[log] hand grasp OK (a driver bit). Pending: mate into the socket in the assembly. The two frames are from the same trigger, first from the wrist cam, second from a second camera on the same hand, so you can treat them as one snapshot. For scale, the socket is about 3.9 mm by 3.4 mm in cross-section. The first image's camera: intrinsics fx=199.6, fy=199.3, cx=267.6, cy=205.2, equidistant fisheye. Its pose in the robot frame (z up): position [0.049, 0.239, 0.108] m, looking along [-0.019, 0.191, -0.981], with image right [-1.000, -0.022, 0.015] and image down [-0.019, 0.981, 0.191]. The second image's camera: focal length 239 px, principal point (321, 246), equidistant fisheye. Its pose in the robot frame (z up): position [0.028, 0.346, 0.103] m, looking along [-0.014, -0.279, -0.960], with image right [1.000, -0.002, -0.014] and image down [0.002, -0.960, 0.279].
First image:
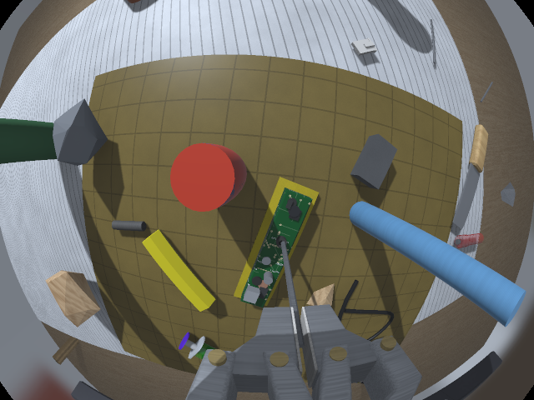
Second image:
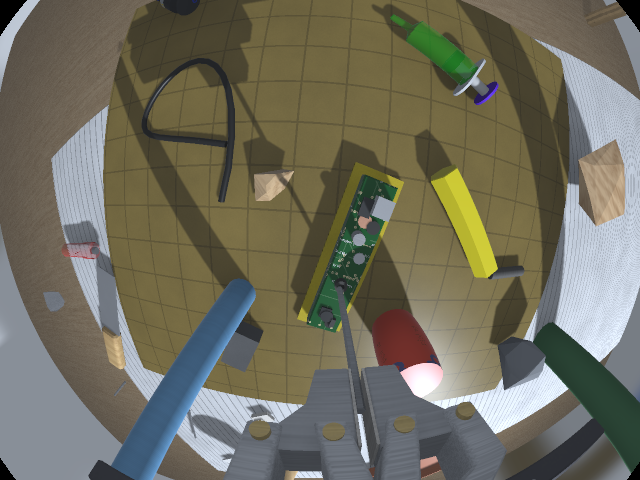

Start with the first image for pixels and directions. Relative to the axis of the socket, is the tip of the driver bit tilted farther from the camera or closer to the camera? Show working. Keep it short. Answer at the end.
Tip at (283, 243)
50 mm back along its center line: (290, 289)
If it were straight, that would be at (292, 285)
The difference has a component of 3.7 px farther from the camera
At about 1.83 px/mm, that's 3.7 / 1.83 = 2.0 mm
Its tail end leans asin(2.0 / 50) = 2° that way, so its tip points closer to the camera
Final answer: Closer

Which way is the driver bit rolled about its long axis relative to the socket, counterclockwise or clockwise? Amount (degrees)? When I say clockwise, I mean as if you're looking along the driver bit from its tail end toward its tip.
Hard to tell from this view: somewhere between 10° clockwise and 37° counterclockwise. I'd look again from closer, or from another side.

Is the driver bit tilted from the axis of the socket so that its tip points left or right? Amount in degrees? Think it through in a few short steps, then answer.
Tip at (283, 243)
50 mm back along its center line: (290, 289)
If it were straight, that would be at (292, 285)
The difference has a component of 2.8 px left
At about 2.31 px/mm, that's 2.8 / 2.31 = 1.2 mm
Its tail end leans asin(1.2 / 50) = 1° that way, so its tip points right
Final answer: Right, 1°

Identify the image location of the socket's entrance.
(281, 243)

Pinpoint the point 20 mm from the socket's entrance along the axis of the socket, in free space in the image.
(284, 256)

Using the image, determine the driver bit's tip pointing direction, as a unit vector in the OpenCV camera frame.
[0.00, -0.24, 0.97]

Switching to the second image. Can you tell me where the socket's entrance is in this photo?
(341, 287)

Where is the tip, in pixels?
(339, 288)

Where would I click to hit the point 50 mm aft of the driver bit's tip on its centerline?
(348, 343)

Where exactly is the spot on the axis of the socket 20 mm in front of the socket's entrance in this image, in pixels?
(343, 305)

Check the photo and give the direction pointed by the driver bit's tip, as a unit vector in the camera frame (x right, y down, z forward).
[0.00, -0.24, 0.97]

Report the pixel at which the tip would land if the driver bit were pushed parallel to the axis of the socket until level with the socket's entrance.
(339, 287)

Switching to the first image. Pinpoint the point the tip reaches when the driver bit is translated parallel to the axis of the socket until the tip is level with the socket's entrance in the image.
(283, 242)

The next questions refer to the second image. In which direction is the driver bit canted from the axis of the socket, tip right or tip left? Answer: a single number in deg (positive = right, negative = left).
-1
